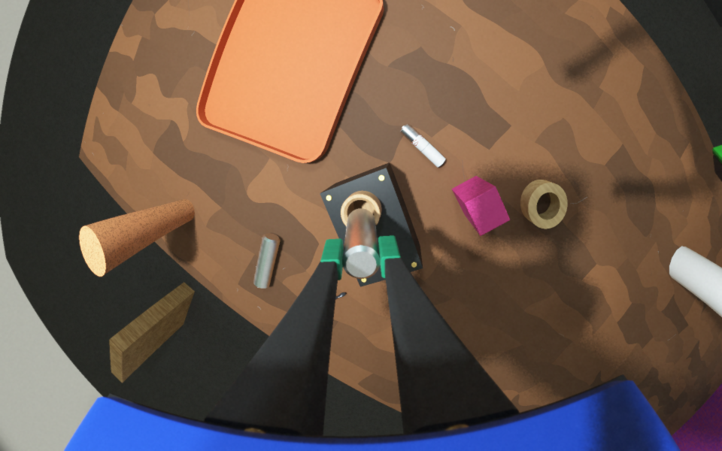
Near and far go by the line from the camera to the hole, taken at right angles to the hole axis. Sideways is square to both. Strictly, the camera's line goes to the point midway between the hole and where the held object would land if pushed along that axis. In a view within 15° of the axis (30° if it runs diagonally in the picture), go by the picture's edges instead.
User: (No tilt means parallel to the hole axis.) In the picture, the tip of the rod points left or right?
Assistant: left
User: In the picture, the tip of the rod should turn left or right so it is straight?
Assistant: right
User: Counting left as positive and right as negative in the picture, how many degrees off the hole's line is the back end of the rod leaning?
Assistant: -9°
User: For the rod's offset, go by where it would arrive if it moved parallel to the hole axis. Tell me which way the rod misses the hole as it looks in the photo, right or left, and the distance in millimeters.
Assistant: Right, 2.8 millimeters
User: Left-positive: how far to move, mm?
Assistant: 2.8 mm
